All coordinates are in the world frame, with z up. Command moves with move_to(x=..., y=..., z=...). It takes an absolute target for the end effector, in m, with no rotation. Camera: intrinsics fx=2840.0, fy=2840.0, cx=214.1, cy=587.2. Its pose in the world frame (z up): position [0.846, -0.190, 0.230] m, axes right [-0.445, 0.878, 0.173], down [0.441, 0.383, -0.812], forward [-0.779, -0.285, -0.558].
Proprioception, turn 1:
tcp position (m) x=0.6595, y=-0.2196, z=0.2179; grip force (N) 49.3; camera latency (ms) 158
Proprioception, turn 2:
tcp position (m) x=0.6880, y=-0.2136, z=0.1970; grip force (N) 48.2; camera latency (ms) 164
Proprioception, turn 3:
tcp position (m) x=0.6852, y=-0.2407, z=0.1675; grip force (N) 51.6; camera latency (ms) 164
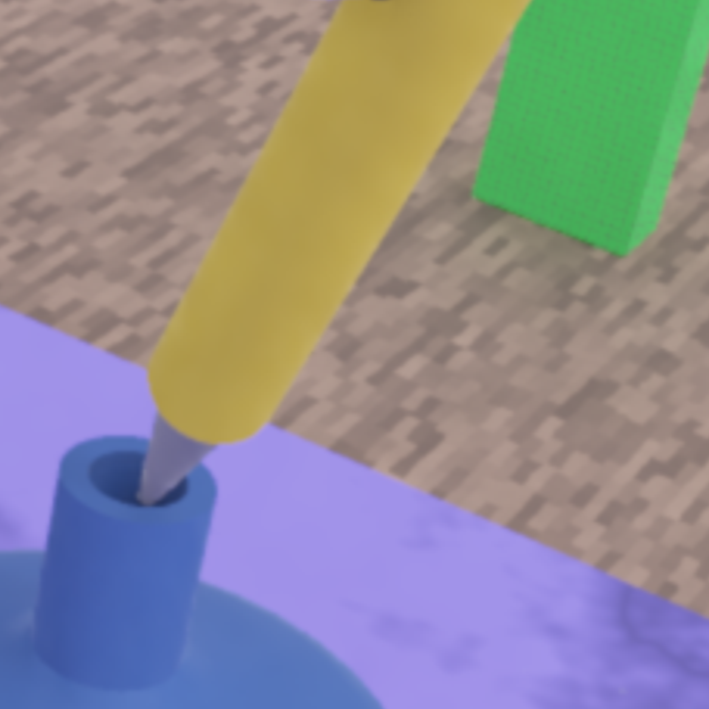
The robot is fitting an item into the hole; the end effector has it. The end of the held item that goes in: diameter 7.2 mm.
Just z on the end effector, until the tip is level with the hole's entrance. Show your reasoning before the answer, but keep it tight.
Now at x=0.6852, y=-0.2407, z=0.1675
Move by x=0.0000, y=0.0000, z=-0.0005
x: 0.6852 + 0.0000 = 0.6852
y: -0.2407 + 0.0000 = -0.2407
z: 0.1675 - 0.0005 = 0.1670
Answer: move_to(x=0.6852, y=-0.2407, z=0.1670)
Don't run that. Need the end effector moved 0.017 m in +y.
move_to(x=0.6852, y=-0.2237, z=0.1675)
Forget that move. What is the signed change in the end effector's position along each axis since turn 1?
x=0.0257, y=-0.0211, z=-0.0504
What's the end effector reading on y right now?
-0.2407 m
